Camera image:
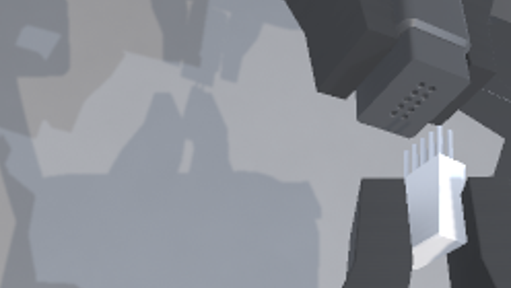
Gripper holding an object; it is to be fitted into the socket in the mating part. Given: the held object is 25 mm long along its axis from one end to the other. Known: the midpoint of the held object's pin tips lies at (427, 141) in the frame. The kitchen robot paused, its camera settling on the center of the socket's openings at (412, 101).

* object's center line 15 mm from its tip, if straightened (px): (435, 207)
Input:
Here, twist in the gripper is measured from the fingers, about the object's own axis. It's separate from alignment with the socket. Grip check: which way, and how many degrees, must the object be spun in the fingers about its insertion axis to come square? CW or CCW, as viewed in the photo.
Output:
CCW 29°
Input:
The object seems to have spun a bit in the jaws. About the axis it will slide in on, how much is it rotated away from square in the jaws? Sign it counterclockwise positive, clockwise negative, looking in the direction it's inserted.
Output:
-29°
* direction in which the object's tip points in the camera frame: [0.10, -0.70, 0.70]
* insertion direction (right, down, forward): [0.01, -0.71, 0.71]
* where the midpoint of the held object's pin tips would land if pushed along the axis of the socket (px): (423, 101)
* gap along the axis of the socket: 10 mm
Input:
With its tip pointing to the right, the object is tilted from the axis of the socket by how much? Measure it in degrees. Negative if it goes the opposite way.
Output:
+5
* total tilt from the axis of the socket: 5°
